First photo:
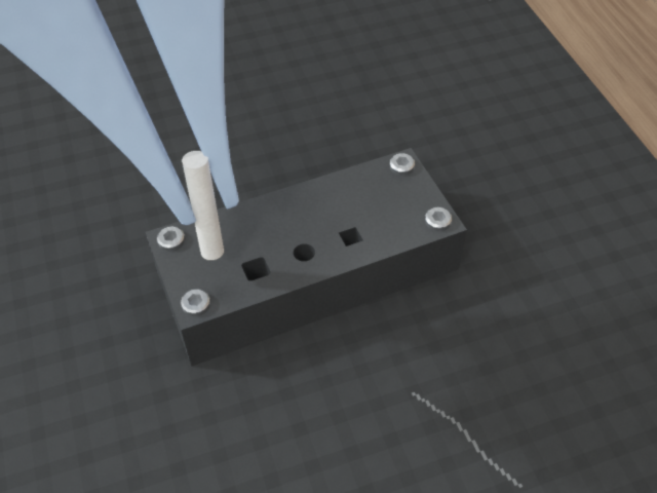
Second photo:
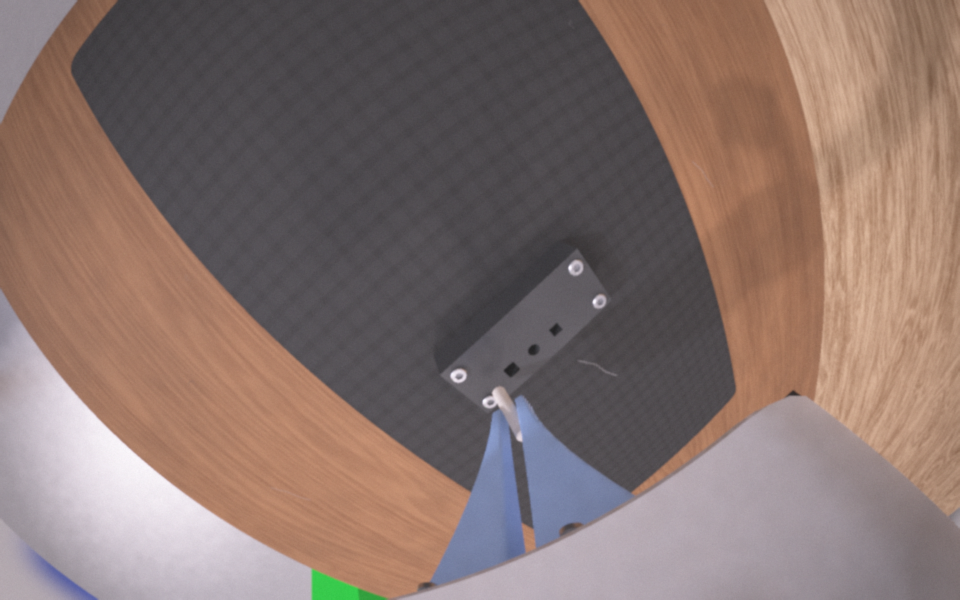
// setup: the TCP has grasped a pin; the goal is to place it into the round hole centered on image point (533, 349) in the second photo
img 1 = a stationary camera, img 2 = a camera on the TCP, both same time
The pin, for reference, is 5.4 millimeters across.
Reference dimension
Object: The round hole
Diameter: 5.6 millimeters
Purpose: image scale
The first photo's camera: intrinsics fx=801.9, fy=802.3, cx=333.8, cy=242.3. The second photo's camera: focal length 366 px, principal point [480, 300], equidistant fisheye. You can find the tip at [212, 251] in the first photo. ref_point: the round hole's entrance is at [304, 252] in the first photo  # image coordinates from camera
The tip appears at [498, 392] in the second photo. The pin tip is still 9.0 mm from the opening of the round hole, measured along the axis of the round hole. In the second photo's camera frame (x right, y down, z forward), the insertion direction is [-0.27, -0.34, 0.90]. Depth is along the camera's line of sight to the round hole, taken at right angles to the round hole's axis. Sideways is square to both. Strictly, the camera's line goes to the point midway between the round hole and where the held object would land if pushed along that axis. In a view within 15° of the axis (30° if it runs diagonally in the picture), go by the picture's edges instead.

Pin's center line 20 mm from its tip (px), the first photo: [201, 192]
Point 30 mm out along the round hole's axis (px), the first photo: [299, 171]
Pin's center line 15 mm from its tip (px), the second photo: [510, 411]
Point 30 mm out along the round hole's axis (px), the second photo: [565, 386]
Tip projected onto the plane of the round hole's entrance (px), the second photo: [492, 380]
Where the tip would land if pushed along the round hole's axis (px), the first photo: [216, 273]
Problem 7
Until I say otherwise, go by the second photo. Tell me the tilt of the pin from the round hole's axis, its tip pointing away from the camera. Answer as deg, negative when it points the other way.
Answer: 3
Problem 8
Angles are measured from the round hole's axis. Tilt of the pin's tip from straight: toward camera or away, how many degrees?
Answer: Away, 3°
